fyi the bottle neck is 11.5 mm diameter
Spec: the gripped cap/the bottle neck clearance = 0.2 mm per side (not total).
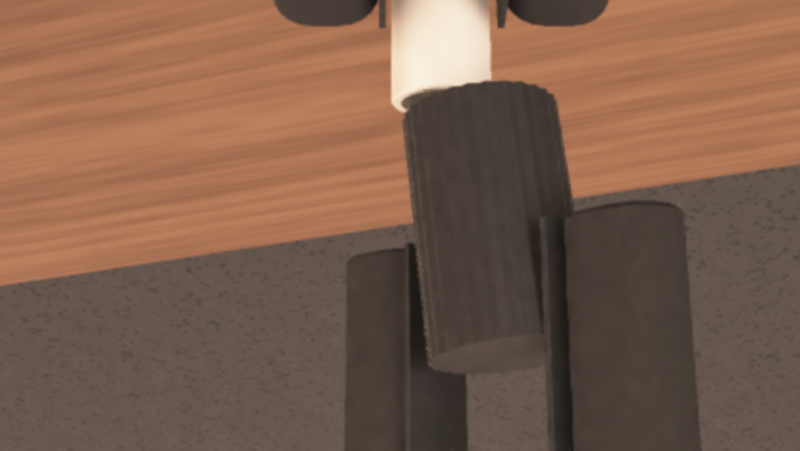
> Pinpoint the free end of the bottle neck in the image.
[441, 103]
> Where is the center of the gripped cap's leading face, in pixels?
[479, 114]
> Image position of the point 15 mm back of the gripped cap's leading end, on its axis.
[496, 238]
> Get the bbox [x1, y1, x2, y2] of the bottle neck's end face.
[392, 87, 491, 118]
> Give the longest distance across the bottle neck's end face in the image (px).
100
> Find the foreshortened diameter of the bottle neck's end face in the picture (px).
31
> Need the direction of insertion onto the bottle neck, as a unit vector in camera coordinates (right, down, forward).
[0.00, -0.96, 0.29]
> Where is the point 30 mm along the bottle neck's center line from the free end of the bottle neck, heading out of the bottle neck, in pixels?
[445, 368]
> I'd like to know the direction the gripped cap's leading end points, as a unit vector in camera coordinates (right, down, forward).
[-0.10, -0.91, 0.39]
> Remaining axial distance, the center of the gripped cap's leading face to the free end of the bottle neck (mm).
1 mm
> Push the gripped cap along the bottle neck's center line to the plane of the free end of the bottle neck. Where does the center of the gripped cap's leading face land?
[479, 102]
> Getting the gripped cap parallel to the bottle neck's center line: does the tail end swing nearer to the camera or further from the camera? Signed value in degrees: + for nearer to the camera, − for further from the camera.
-5.9
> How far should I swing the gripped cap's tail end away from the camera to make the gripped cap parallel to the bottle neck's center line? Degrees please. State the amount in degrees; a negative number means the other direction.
+5.9
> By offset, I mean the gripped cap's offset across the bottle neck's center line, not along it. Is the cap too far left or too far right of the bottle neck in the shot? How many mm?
Right, 4 mm
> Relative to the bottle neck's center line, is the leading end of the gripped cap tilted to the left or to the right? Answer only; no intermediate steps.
Left
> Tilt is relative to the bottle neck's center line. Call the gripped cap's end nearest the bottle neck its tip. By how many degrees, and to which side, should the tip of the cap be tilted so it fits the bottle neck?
5.8° to the right
